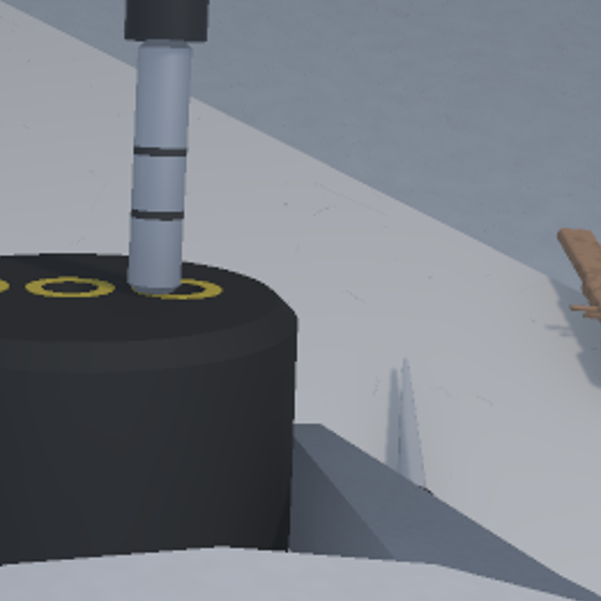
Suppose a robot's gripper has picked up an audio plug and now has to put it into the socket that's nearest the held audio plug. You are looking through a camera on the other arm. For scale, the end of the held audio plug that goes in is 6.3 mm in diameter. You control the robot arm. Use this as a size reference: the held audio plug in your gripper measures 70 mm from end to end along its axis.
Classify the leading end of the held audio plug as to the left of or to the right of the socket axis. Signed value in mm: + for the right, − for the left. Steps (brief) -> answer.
Leading end at (153, 290), socket at (176, 288)
Gap along the axis ≈ 0.2 mm
Pushed straight in, it lands at (153, 292)
Its miss has a component of 22.9 px to the left
Scale that way ≈ 8.23 px/mm
Offset = 22.9 / 8.23 = 2.8 mm
Final answer: -2.8
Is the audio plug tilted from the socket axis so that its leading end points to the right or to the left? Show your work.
Leading end at (153, 290)
30 mm back along its center line: (165, 40)
If it were straight, that would be at (158, 40)
The difference has a component of 7.1 px to the right
At about 8.58 px/mm, that's 7.1 / 8.58 = 0.8 mm
Its rear end leans asin(0.8 / 30) = 2° that way, so its leading end points to the left
Final answer: left
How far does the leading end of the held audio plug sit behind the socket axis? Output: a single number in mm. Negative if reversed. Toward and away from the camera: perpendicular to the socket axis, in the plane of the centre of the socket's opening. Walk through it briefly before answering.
Leading end at (153, 290), socket at (176, 288)
Gap along the axis ≈ 0.2 mm
Pushed straight in, it lands at (153, 292)
Its miss has a component of 4.6 px toward the viewer
Scale that way ≈ 1.76 px/mm
Offset = 4.6 / 1.76 = 2.6 mm
Final answer: -2.6
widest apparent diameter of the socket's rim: 58 px
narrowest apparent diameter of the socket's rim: 12 px
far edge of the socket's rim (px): (176, 282)
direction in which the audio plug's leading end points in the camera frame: [-0.03, 0.99, 0.13]
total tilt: 2 degrees
